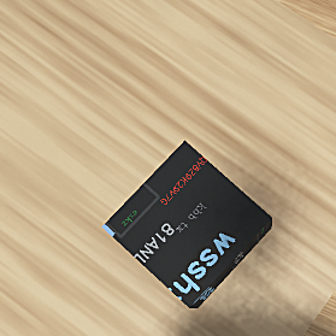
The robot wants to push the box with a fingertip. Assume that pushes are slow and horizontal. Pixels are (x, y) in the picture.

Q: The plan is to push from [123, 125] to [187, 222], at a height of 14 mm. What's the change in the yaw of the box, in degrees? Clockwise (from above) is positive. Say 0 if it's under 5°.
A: 0
